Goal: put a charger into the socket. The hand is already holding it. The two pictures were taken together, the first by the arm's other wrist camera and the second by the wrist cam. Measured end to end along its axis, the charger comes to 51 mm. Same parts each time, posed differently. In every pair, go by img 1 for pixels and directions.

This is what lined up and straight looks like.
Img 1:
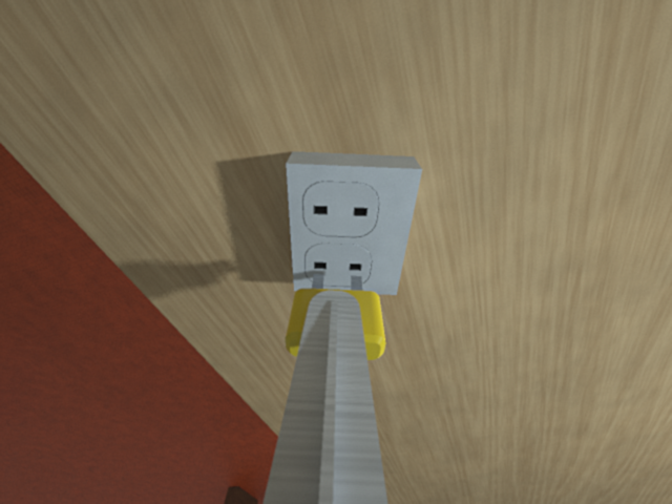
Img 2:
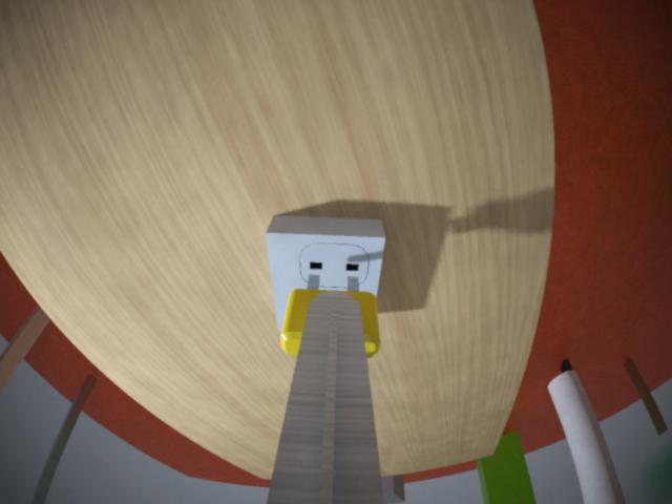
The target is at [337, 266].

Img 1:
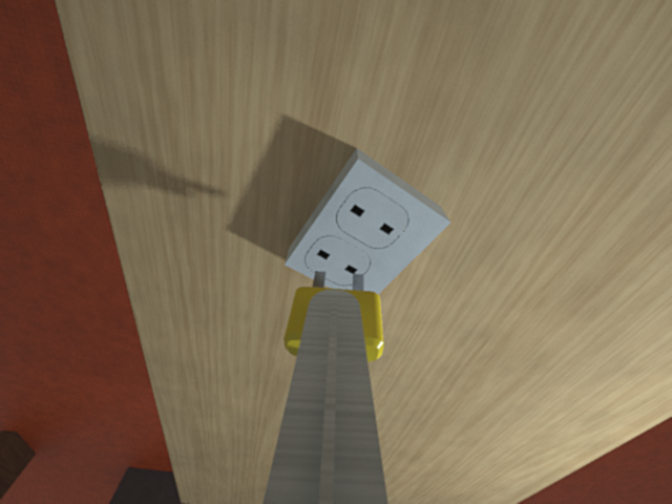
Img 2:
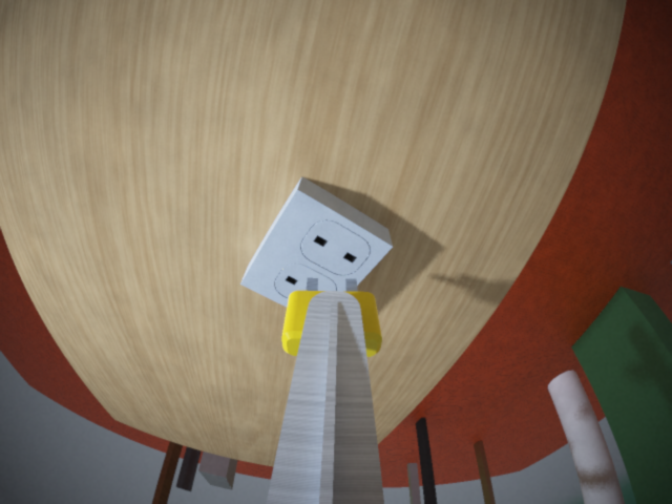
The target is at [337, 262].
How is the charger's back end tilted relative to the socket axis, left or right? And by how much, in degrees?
Left, 2°
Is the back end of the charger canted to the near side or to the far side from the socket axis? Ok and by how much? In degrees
Far side, 3°
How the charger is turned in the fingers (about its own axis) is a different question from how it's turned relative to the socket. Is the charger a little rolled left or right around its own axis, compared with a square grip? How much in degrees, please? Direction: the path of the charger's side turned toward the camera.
0°
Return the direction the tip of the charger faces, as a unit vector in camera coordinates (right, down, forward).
[0.07, -0.61, 0.79]
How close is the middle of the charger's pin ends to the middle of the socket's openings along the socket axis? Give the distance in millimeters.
21.8 mm

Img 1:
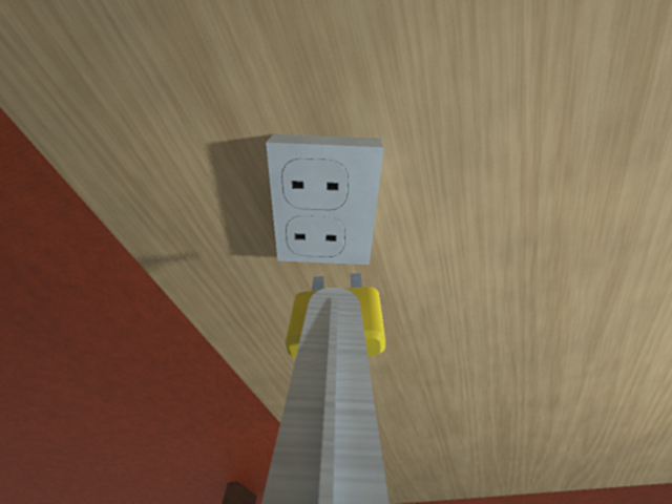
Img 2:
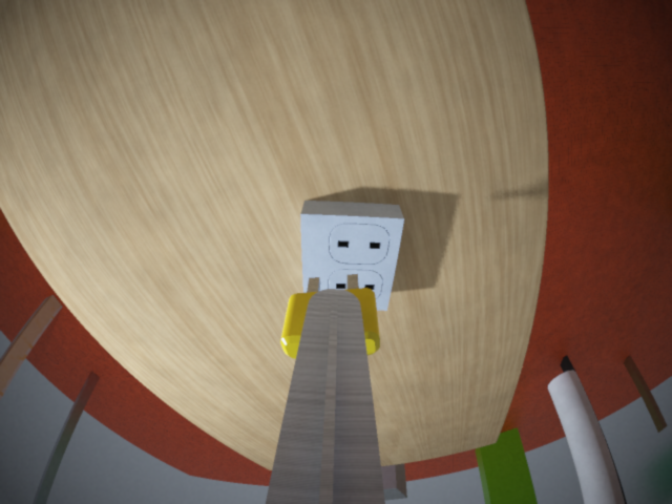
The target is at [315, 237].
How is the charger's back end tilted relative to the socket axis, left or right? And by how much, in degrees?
0°
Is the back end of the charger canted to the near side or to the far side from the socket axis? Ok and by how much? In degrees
0°
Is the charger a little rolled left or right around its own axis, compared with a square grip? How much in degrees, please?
Left, 9°
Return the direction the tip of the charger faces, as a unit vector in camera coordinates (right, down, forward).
[0.03, -0.56, 0.83]
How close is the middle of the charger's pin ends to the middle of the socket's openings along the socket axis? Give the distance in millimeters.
39.9 mm
